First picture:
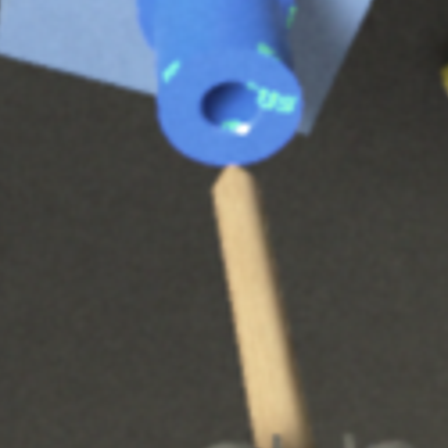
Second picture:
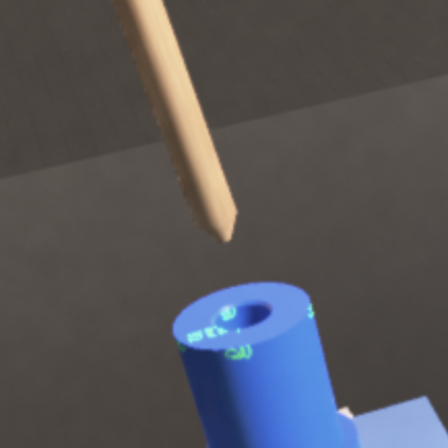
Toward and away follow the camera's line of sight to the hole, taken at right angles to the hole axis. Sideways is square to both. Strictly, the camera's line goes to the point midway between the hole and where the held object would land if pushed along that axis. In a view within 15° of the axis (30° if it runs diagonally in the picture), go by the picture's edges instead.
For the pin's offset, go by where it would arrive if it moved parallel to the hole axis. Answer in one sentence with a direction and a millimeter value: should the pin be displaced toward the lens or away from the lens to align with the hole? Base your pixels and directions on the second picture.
It should be displaced 1 mm toward the lens.
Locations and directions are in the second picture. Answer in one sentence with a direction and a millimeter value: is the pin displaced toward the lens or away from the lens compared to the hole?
It is displaced 1 mm away from the lens.
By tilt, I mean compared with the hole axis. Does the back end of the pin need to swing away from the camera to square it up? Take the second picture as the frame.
No
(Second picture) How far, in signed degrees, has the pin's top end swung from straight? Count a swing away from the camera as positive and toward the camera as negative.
+3°
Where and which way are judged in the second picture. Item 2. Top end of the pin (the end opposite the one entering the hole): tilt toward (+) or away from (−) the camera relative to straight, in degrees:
-3°
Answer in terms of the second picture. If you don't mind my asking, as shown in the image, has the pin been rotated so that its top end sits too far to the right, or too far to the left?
Its top end sits 4° too far to the left.
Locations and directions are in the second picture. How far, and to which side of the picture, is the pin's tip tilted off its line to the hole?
4° to the right
